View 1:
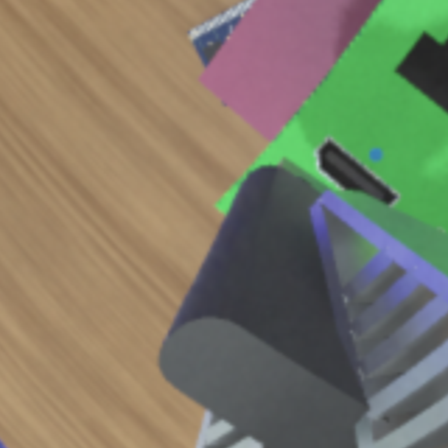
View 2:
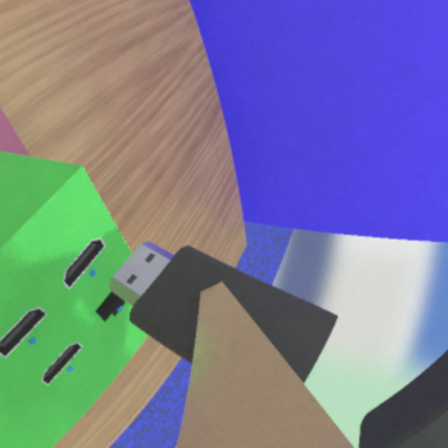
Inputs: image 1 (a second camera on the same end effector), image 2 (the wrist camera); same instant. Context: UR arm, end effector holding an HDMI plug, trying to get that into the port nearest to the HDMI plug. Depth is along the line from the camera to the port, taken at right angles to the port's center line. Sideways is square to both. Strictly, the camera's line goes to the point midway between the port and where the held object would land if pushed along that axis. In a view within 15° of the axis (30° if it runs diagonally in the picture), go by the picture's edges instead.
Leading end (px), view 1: x=315, y=196
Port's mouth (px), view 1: x=353, y=178
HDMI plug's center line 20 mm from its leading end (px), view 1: x=305, y=262
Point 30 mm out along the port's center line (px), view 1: x=295, y=284
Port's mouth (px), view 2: x=83, y=261
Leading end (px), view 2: x=128, y=263
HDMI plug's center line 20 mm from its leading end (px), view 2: x=202, y=308
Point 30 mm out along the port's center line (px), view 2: x=190, y=304
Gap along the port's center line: 12 mm
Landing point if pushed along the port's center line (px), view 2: x=92, y=249
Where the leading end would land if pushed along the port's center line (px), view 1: x=335, y=163
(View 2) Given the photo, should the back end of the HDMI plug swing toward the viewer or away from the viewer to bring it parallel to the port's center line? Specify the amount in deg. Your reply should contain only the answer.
8 degrees toward
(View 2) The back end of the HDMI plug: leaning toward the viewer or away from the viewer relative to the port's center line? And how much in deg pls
8 degrees away
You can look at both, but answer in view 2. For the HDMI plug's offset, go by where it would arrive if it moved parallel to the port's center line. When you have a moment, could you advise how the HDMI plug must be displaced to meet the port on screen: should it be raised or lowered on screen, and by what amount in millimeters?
Lowered, 4 mm
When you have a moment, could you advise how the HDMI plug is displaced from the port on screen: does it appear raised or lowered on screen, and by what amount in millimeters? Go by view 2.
Raised, 4 mm
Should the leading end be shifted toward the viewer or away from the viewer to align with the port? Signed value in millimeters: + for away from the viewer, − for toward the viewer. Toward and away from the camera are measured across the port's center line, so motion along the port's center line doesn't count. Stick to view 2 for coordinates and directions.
-1
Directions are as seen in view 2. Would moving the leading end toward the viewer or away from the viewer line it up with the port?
Toward
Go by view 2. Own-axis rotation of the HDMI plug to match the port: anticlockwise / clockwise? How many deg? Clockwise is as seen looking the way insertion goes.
3 degrees clockwise
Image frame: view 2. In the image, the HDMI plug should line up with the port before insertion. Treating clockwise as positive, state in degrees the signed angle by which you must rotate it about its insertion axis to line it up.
+3°
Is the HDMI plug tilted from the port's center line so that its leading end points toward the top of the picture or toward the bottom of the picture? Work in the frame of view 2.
Up
